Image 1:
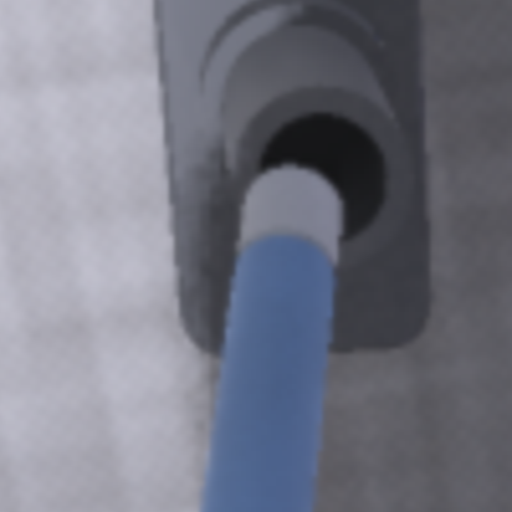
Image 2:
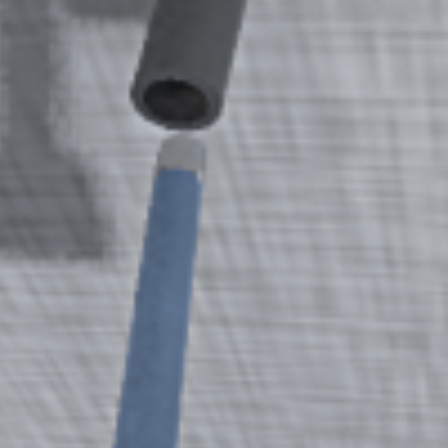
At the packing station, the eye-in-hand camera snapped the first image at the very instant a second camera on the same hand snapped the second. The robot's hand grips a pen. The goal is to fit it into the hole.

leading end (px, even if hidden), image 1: [293, 203]
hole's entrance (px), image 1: [322, 179]
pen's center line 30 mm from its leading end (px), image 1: [267, 422]
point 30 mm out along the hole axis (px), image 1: [346, 260]
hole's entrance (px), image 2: [176, 101]
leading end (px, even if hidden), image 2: [182, 151]
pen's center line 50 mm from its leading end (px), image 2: [156, 350]
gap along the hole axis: 10.4 mm
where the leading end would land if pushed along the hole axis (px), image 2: [194, 104]
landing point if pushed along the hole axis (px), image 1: [287, 177]

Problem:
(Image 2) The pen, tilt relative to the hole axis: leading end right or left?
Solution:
left

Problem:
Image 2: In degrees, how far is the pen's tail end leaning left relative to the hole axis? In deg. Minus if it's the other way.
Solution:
-3

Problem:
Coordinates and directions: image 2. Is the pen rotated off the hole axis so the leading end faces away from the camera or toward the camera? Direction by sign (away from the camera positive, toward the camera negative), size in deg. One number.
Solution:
21

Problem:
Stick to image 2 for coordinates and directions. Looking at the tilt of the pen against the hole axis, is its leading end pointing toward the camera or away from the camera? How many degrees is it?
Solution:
away, 21°

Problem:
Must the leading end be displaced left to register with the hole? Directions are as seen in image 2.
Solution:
yes

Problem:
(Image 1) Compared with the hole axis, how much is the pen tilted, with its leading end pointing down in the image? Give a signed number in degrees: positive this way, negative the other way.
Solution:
-20

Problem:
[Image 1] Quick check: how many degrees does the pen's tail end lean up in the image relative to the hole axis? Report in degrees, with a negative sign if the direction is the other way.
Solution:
-20
